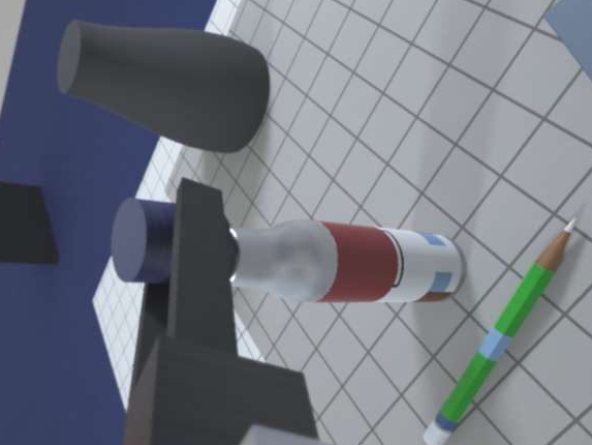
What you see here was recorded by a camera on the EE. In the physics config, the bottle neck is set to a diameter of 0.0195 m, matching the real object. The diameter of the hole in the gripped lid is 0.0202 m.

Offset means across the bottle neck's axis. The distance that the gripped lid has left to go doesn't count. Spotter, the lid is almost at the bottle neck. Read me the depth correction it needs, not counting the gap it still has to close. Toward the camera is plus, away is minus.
-1.4 mm

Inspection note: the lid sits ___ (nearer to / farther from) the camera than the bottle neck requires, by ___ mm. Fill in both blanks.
Nearer to, 1.4 mm

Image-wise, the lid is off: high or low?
High

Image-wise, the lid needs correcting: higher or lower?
Lower

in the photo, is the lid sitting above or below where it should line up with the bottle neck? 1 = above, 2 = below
1
